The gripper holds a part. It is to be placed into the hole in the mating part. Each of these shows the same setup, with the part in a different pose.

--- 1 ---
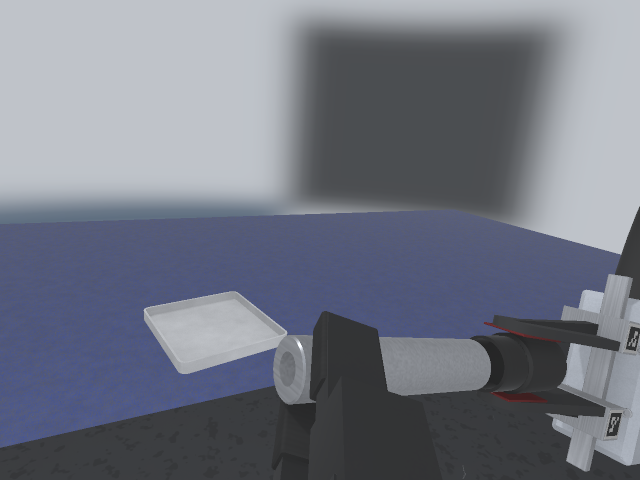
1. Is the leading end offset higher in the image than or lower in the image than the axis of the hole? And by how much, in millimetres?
0 mm
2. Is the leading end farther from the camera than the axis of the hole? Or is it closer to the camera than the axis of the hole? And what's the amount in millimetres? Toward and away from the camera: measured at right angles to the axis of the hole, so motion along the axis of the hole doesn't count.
0 mm
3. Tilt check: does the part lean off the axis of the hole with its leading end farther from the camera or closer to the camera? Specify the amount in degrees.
0.4° farther
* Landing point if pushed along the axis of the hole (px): (482, 363)

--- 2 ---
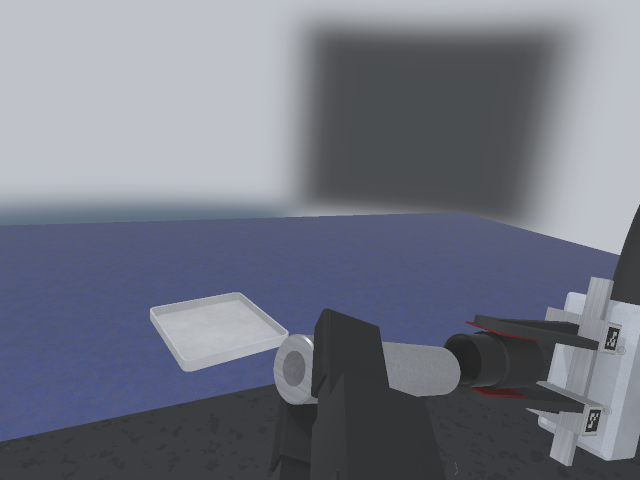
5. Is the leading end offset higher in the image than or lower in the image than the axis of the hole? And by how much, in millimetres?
4 mm lower
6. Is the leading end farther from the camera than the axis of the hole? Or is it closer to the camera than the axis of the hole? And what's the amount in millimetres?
3 mm farther
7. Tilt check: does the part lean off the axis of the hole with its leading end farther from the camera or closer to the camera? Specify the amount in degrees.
13.7° farther
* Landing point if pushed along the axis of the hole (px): (457, 369)

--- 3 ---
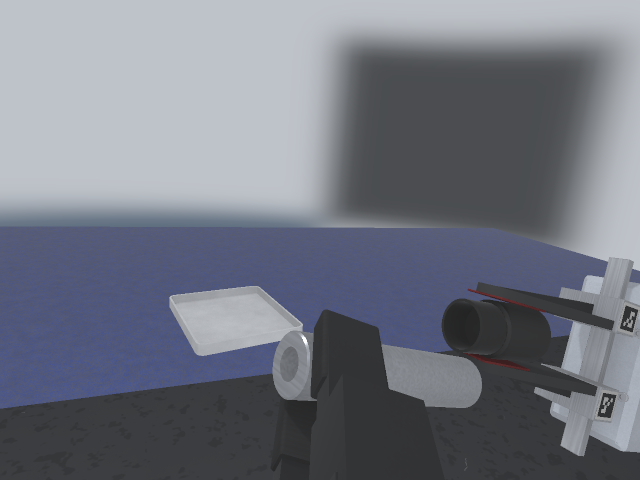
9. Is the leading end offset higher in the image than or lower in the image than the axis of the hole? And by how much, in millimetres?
24 mm lower
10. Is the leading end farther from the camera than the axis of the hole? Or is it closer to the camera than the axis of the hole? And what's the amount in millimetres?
1 mm closer
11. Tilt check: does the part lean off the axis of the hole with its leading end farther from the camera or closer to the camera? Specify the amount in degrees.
8.4° farther
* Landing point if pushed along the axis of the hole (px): (463, 382)

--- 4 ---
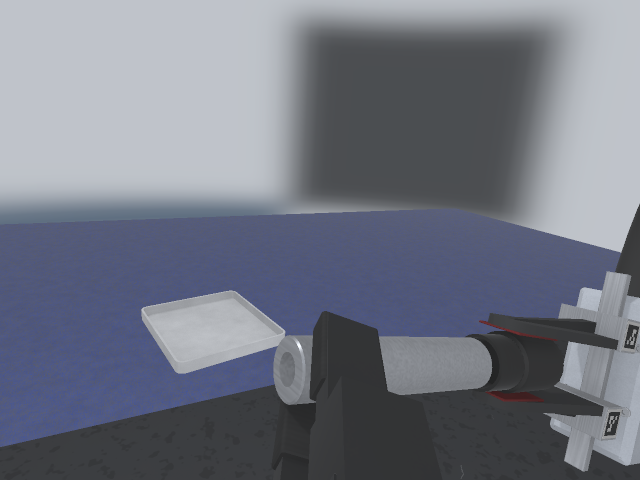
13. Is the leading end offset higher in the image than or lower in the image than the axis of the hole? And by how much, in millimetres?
0 mm
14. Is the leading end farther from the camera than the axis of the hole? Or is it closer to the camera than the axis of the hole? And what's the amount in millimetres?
0 mm
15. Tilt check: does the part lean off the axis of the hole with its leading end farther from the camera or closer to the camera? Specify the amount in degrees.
0.0°
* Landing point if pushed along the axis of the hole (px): (477, 362)

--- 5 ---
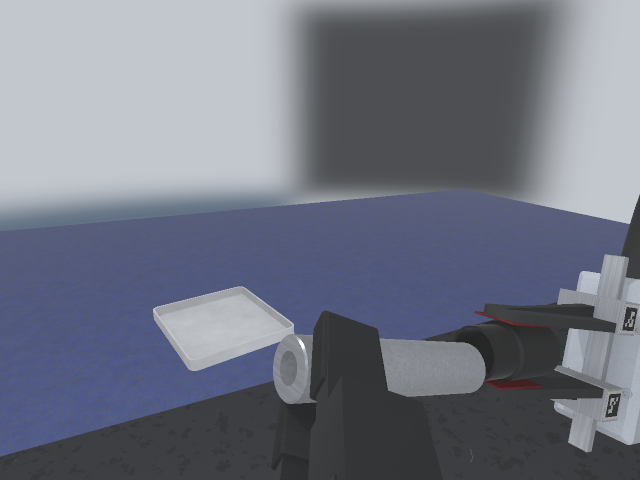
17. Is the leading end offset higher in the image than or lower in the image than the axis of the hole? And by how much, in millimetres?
5 mm lower
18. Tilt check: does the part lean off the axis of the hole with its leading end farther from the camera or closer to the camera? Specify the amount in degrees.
5.3° farther
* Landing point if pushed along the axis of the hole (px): (473, 366)
